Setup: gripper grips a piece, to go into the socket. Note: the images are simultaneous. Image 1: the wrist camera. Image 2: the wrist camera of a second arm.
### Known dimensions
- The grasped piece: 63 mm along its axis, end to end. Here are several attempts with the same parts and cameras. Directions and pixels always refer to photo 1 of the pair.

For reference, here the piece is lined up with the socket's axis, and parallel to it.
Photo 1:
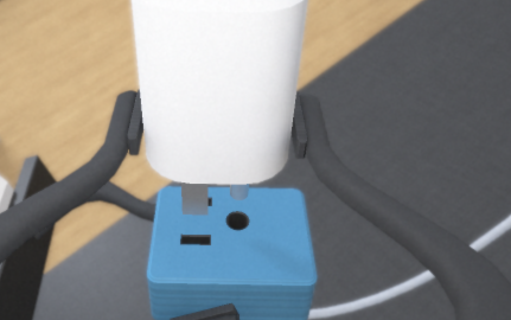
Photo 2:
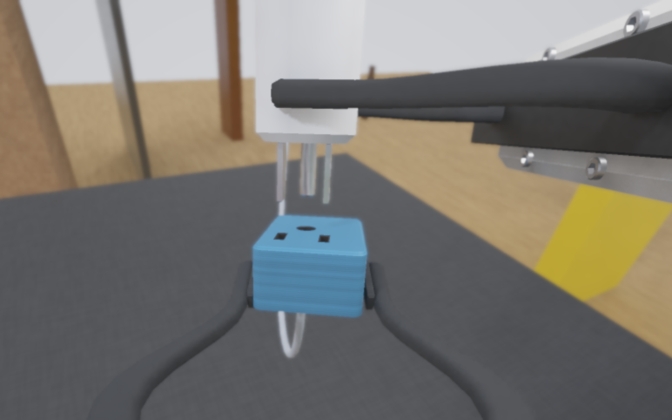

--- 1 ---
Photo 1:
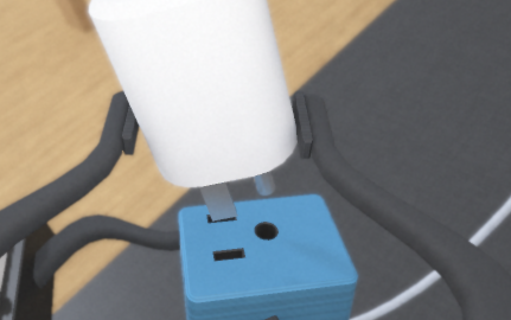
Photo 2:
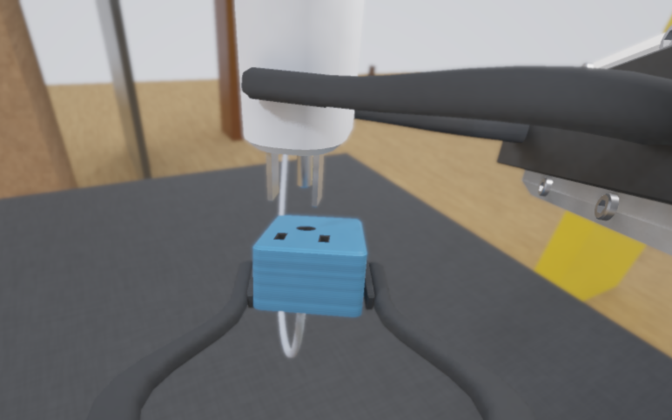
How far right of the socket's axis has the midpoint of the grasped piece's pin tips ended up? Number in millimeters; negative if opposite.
-0.4
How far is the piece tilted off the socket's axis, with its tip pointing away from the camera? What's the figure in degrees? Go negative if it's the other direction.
4
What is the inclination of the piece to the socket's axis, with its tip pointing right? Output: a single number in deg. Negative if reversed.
15
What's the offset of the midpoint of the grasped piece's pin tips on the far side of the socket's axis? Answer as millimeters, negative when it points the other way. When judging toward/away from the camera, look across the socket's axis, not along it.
1.7
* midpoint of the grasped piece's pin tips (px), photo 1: [244, 194]

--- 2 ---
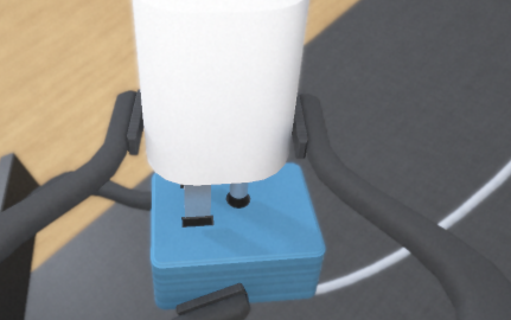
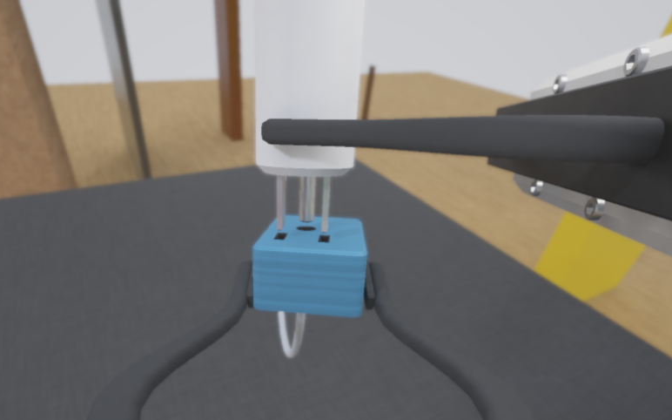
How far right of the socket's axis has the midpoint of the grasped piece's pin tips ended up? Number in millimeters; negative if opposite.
0.0
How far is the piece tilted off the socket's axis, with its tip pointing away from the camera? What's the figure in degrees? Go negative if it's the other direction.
0
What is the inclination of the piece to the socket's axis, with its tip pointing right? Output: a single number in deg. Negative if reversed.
0
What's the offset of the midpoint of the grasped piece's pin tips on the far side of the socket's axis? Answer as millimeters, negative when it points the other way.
0.0
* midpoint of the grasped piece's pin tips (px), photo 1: [216, 194]

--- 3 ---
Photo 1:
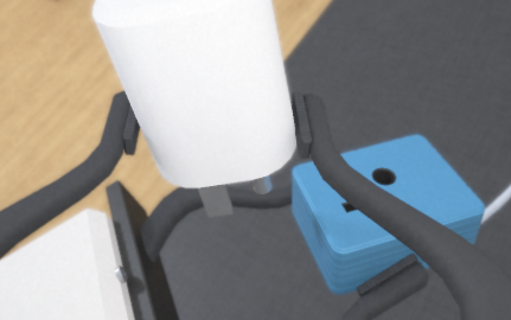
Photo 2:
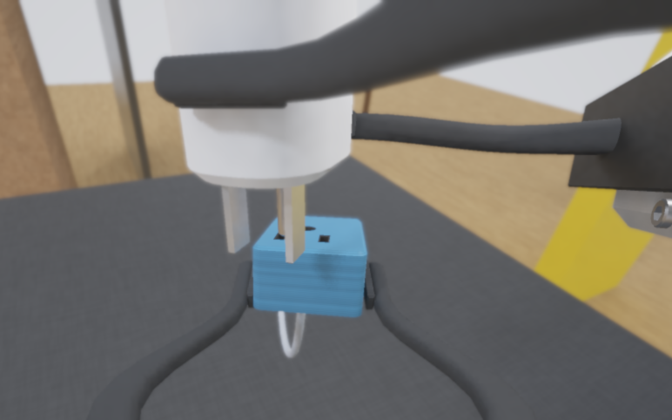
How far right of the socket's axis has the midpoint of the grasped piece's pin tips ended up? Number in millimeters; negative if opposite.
-32.2
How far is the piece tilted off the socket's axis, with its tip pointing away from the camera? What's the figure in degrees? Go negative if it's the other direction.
2
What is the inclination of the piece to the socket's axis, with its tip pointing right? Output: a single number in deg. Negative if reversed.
8
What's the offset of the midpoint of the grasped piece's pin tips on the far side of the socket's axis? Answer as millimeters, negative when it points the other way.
-11.1
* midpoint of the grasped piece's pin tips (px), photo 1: [240, 191]

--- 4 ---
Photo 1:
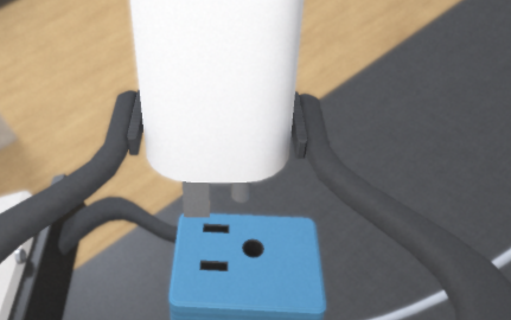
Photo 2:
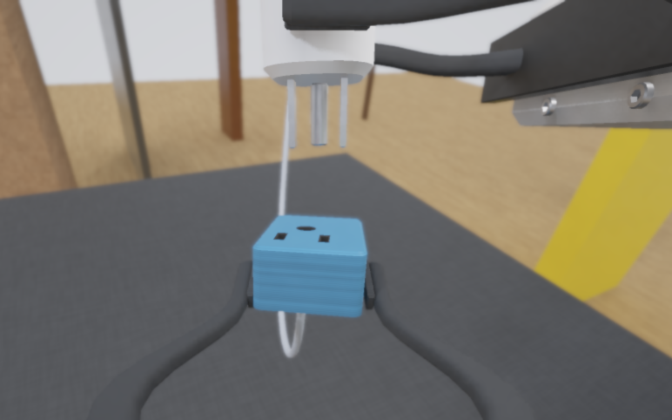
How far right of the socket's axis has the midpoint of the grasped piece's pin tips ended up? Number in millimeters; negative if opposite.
-4.5
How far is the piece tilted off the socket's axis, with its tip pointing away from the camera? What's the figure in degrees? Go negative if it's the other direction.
-3
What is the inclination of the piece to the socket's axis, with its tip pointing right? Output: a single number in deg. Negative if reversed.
1
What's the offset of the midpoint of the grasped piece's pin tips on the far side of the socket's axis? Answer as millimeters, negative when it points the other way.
-3.5
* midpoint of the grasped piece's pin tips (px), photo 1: [218, 196]
